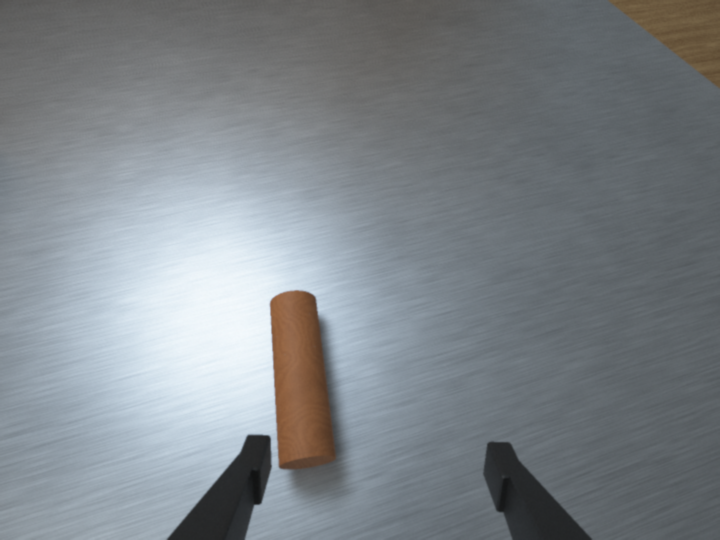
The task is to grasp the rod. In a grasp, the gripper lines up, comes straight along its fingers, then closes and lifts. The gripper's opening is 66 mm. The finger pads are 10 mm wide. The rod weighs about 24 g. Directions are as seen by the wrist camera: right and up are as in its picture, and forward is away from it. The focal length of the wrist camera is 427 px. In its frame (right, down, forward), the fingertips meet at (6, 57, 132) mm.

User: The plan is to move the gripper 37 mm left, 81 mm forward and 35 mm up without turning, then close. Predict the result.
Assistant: It slips out of the fingers as they lift.
